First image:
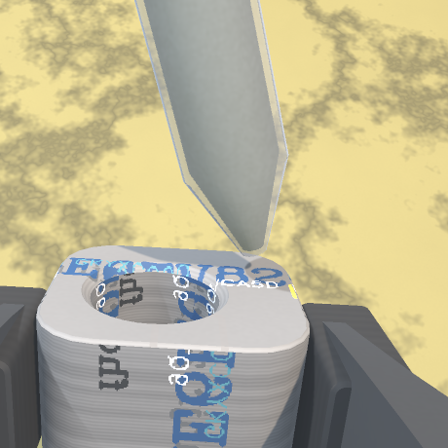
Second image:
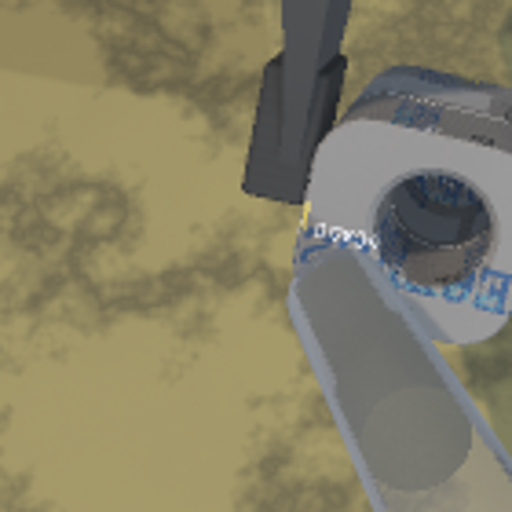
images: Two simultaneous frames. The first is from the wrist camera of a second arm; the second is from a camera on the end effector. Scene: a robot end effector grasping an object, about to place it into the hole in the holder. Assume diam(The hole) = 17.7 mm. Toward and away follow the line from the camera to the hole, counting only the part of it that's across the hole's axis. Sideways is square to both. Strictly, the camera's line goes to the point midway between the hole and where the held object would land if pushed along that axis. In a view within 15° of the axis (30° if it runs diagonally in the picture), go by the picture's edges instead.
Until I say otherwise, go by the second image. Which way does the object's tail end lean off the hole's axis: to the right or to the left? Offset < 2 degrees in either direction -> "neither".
right

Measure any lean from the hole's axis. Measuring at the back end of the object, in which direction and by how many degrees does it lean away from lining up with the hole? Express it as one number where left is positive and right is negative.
-17°

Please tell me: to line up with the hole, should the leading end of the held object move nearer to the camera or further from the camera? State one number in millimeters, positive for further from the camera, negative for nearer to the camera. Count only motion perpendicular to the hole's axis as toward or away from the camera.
-11

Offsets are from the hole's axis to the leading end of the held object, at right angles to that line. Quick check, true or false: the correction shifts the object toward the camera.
True
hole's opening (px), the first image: [155, 289]
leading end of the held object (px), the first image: [254, 250]
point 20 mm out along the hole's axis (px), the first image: [161, 141]
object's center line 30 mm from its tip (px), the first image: [206, 41]
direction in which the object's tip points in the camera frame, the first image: [0.27, 0.87, 0.40]
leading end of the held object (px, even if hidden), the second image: [324, 271]
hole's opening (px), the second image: [431, 233]
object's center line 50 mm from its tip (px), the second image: [392, 394]
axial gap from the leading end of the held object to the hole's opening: 3 mm
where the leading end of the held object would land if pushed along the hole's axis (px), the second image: [328, 266]
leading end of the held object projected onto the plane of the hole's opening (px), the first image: [251, 269]
